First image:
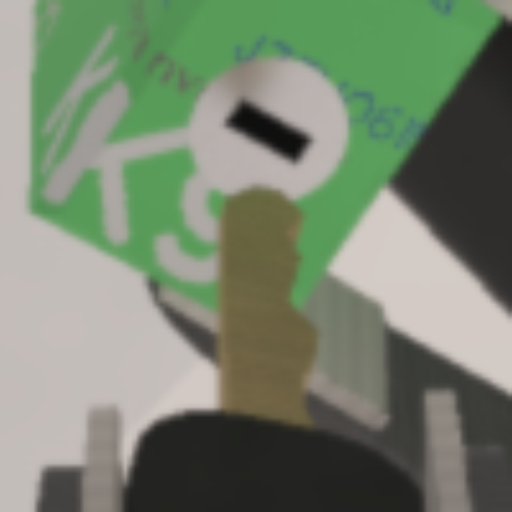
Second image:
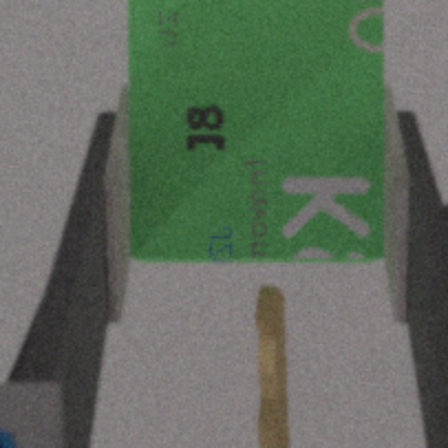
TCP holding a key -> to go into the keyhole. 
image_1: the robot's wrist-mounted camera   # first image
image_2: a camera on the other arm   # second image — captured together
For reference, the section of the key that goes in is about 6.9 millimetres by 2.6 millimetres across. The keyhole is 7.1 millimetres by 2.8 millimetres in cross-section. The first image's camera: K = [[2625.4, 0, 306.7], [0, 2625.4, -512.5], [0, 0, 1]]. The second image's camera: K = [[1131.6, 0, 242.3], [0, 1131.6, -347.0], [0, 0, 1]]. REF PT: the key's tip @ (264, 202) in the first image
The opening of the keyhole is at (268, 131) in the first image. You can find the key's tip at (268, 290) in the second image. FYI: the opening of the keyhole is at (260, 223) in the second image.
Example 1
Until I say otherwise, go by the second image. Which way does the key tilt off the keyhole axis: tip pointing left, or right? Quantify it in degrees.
2° left
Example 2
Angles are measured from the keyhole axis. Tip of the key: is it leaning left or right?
Left.
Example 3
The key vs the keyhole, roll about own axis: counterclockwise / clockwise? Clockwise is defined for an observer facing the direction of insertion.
counterclockwise
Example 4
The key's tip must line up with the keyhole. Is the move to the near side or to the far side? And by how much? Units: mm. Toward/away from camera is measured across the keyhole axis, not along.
1 mm to the near side
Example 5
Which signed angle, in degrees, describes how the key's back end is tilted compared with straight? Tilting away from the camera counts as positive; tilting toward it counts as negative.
+3°
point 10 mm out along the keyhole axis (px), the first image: (279, 191)
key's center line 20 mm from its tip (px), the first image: (270, 342)
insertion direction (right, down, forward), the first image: [-0.09, -0.22, 0.97]
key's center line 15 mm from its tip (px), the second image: (271, 384)
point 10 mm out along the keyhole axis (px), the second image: (260, 289)
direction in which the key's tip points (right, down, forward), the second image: [-0.03, -0.99, -0.11]
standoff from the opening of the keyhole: 11 mm
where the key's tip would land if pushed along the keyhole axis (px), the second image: (268, 220)
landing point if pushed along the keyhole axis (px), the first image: (254, 138)
